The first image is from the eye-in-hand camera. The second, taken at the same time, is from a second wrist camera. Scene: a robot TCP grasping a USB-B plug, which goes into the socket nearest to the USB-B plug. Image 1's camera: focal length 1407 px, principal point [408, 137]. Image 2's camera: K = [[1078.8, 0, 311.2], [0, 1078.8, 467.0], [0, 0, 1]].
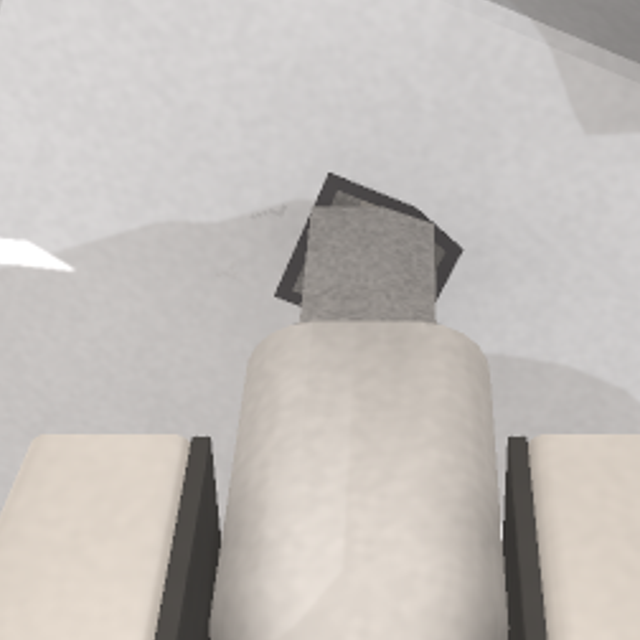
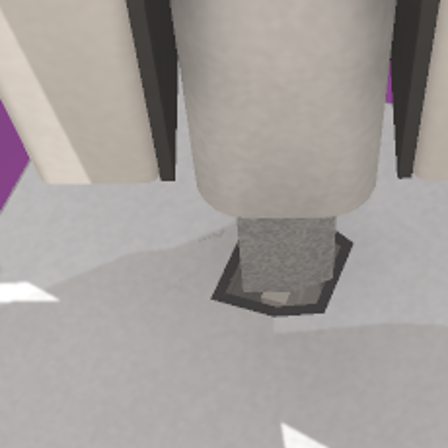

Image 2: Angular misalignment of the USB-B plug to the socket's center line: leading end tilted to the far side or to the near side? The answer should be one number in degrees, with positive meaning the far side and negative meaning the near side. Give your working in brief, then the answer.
Leading end at [287, 251]
20 mm back along its center line: [284, 82]
If it were straight, that would be at [252, 75]
The difference has a component of 12.9 px to the near side
At about 11.74 px/mm, that's 12.9 / 11.74 = 1.1 mm
Its back end leans asin(1.1 / 20) = 3° that way, so its leading end points to the far side
Answer: 3

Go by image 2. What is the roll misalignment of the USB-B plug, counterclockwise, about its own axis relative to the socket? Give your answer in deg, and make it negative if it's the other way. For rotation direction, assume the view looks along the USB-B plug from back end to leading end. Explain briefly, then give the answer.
Across its leading end, its midline runs from [243, 251] to [331, 250]
Matched to the socket, that would run from [246, 237] to [329, 264]
So it's rolled about 22° counterclockwise
Answer: 22

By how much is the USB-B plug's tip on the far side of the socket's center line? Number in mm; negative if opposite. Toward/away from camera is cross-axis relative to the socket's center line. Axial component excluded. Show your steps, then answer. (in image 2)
Image 2: leading end at [287, 251], socket at [285, 263]
Image 1: leading end at [373, 259], socket at [371, 263]
Let g be the gap along the axis, d the offset away from image 2's camera, and s the offset to the right in image 2
s ≈ 0.3 mm
In image 2 it looks 1.0 mm out along the axis: 0.57 g + 0.82 d = 1.0
In image 1 it looks -0.3 mm out along the axis: 0.58 g - 0.76 d - 0.28 s = -0.3
Solving: g = 0.6 mm, d = 0.8 mm
Answer: 0.8

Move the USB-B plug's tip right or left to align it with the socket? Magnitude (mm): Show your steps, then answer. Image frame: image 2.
Leading end at [287, 251], socket at [285, 263]
Gap along the axis ≈ 0.6 mm
Pushed straight in, it lands at [288, 255]
Its miss has a component of 4.2 px right
Scale that way ≈ 12.06 px/mm
Offset = 4.2 / 12.06 = 0.3 mm
Answer: 0.3 mm left
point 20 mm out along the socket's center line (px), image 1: [318, 493]
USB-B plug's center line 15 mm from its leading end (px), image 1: [367, 432]
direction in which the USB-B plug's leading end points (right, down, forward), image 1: [0.00, -0.53, 0.85]
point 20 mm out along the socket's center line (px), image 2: [250, 91]
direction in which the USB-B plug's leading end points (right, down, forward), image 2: [-0.01, 0.36, 0.93]
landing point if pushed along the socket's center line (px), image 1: [374, 253]
